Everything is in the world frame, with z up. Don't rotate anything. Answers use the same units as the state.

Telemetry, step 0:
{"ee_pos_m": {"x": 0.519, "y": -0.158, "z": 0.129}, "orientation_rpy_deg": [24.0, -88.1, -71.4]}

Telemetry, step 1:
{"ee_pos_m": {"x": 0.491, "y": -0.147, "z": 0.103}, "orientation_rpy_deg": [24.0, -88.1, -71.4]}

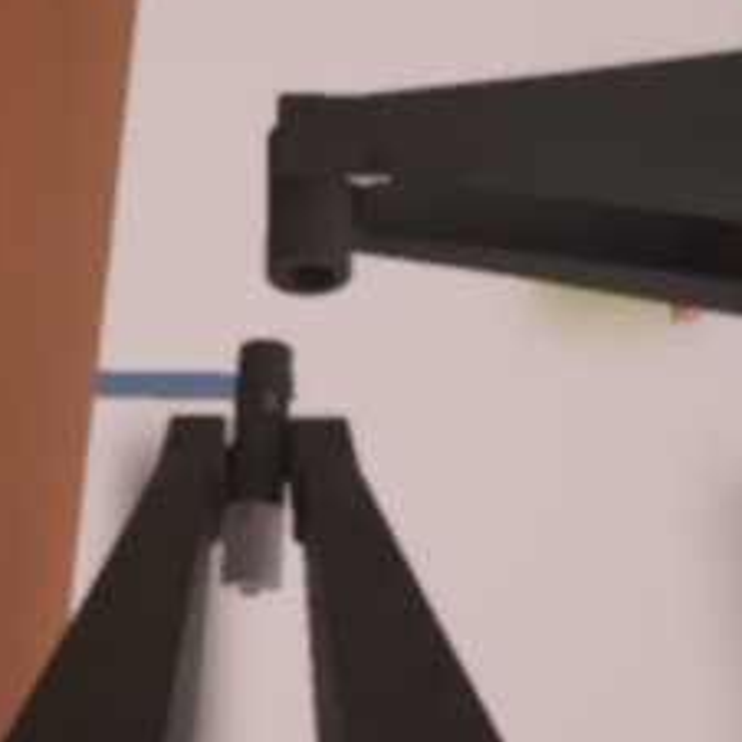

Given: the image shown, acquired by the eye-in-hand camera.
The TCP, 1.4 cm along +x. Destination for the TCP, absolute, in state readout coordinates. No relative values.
{"x": 0.505, "y": -0.147, "z": 0.103}
